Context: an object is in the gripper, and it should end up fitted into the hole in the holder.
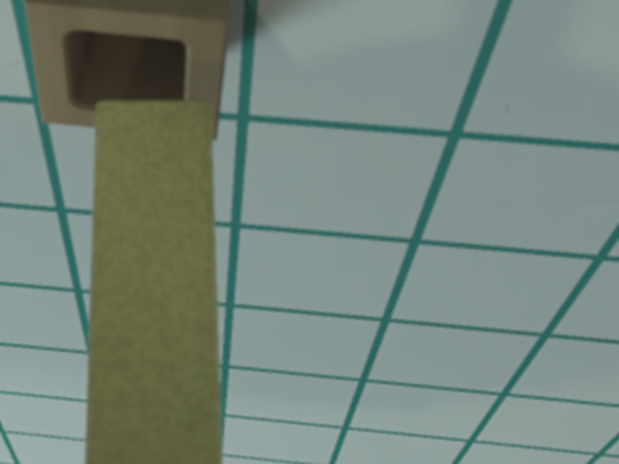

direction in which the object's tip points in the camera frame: [0.00, -0.89, 0.46]

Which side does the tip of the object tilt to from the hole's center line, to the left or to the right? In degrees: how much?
left, 7°
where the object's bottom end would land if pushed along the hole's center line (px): (162, 74)
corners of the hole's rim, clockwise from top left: (65, 31), (186, 43), (183, 117), (73, 106)
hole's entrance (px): (127, 76)

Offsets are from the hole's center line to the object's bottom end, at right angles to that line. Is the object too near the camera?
Yes
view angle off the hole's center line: 52°
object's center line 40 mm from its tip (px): (153, 375)
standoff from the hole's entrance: 10.8 mm
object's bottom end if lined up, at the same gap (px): (117, 132)

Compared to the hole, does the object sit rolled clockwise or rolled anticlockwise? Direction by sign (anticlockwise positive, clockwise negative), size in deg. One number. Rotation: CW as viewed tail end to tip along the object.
0

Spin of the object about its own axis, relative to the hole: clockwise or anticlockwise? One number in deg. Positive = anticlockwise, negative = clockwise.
0
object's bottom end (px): (153, 130)
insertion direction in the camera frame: [0.12, -0.88, 0.46]
